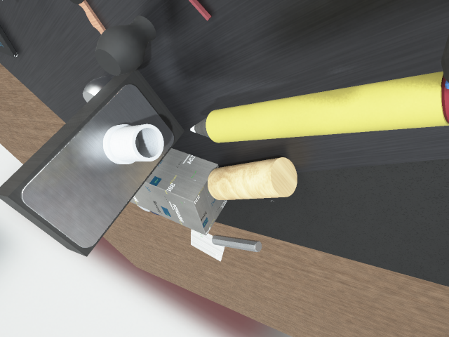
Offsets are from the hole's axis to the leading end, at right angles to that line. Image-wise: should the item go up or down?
Down
